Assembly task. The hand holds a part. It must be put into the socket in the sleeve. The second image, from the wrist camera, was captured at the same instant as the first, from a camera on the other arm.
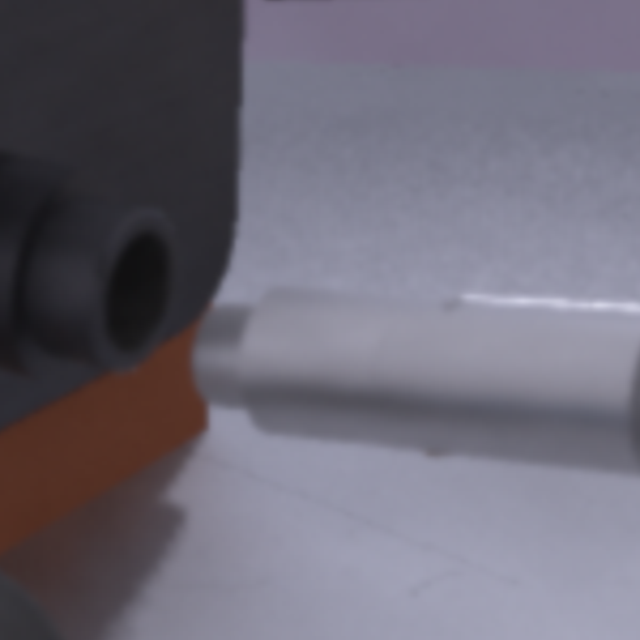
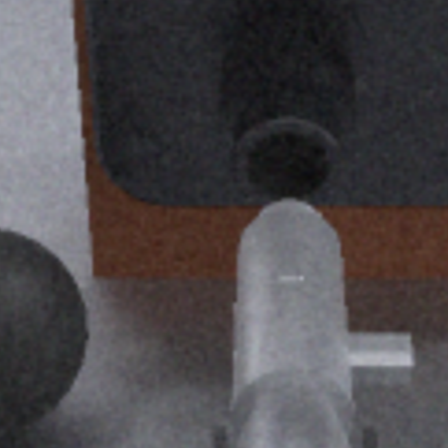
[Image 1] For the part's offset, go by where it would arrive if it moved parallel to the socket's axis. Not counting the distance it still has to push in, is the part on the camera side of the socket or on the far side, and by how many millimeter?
On the far side, 1.6 mm.
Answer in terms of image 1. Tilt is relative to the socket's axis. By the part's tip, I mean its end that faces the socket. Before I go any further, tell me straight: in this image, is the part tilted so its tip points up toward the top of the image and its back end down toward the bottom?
No
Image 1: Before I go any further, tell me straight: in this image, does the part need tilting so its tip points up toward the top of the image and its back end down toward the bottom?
Yes
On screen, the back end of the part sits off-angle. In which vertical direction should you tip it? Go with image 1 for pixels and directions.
Down
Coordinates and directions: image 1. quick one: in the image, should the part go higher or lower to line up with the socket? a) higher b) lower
a
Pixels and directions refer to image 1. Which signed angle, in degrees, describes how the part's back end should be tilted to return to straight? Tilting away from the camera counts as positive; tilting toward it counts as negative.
+2.7°
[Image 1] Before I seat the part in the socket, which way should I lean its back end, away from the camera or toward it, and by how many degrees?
Away from the camera, by 2.7 degrees.
